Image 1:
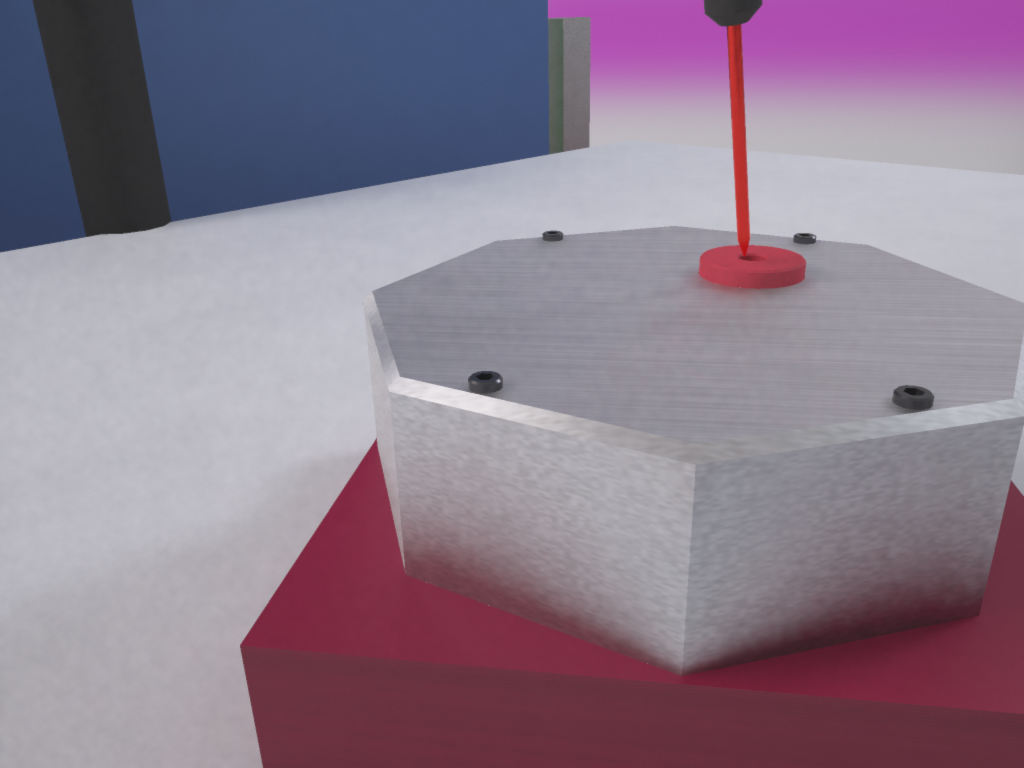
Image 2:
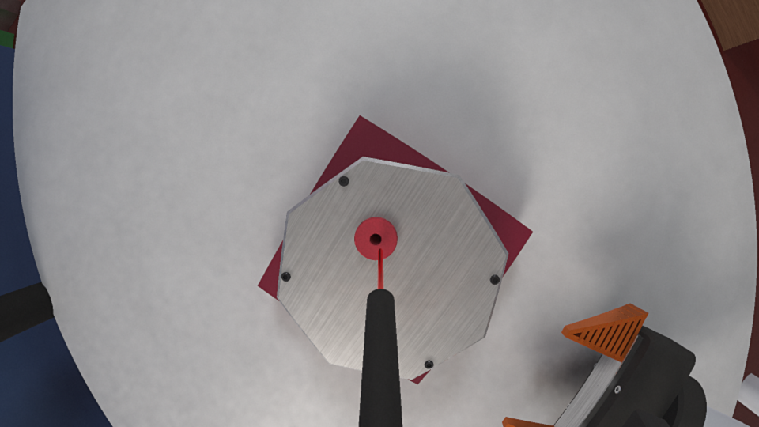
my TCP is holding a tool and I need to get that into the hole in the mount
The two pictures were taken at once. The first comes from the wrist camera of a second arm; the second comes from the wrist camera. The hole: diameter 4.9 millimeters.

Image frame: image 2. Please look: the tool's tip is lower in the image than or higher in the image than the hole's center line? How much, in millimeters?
Lower, 3.5 mm
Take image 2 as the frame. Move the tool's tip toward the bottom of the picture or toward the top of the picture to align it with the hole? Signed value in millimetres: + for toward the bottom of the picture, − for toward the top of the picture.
-3.5
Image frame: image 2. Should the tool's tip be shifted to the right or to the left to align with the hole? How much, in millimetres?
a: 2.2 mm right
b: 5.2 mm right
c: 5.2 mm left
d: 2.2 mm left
d
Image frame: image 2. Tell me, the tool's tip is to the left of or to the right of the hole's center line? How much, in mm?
Right, 2.2 mm
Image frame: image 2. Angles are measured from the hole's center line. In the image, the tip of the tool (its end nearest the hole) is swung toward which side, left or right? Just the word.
left
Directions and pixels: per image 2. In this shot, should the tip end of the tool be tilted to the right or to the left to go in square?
It should be tilted to the right.
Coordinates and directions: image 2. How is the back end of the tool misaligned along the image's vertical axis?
Tilted down
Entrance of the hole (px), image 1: (752, 256)
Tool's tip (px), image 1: (744, 256)
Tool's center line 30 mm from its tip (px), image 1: (736, 79)
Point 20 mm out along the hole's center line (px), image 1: (762, 141)
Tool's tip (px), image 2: (380, 248)
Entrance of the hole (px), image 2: (375, 239)
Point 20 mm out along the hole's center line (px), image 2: (371, 249)
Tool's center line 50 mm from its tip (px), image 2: (380, 318)
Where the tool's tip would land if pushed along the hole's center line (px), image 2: (380, 247)
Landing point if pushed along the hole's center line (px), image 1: (744, 262)
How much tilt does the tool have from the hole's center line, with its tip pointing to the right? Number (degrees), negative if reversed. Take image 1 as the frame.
6.5
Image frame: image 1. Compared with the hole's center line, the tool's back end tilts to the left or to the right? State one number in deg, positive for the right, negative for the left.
-6.5
